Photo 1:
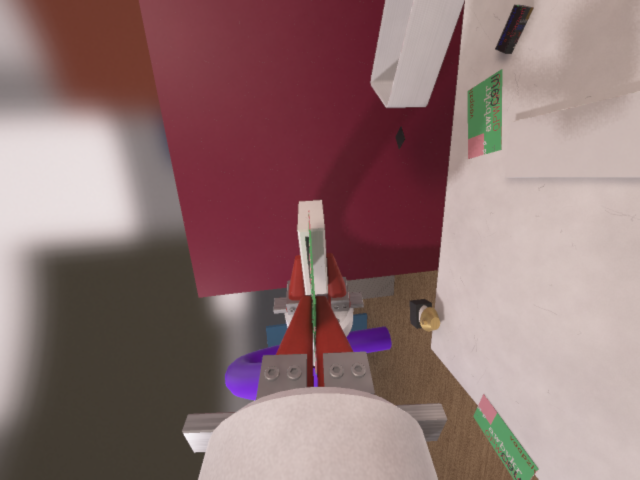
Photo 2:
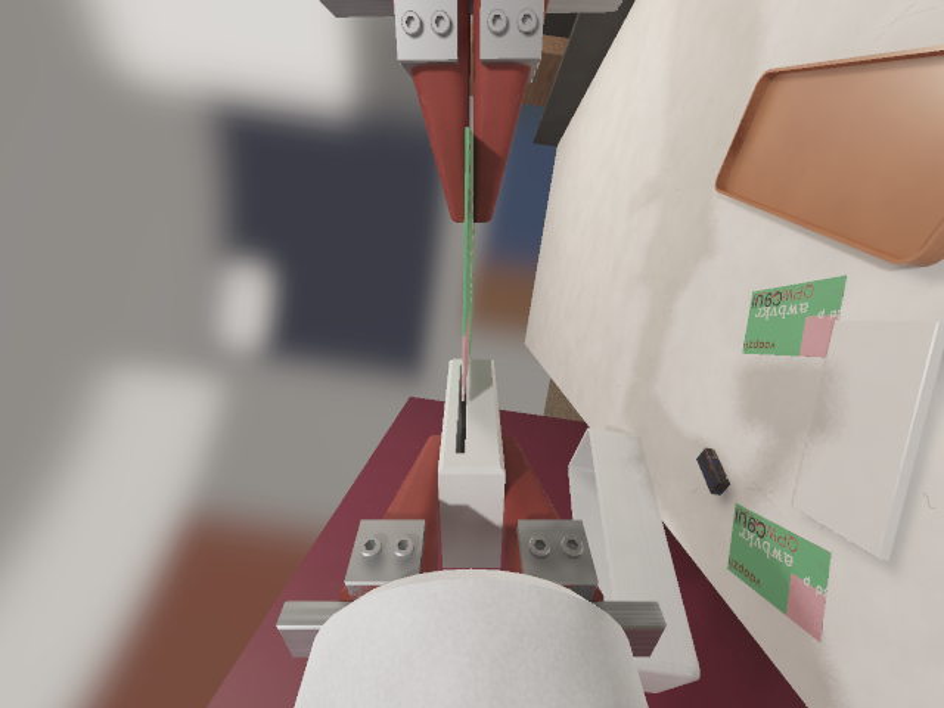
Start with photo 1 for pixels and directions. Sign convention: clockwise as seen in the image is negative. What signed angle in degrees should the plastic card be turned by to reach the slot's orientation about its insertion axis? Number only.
3

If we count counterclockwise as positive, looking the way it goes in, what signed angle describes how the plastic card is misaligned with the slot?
-3°

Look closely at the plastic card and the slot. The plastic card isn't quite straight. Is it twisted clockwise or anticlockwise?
clockwise

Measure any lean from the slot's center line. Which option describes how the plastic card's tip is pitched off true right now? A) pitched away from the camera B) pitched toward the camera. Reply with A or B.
A

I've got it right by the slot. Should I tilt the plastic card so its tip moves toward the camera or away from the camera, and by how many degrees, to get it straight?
Tip toward the camera, 2°

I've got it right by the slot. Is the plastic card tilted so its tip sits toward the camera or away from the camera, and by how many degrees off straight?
Tip away from the camera, 2°

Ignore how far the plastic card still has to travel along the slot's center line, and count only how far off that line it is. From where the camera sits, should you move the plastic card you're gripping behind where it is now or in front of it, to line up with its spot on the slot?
Behind

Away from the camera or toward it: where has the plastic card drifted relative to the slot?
Toward it
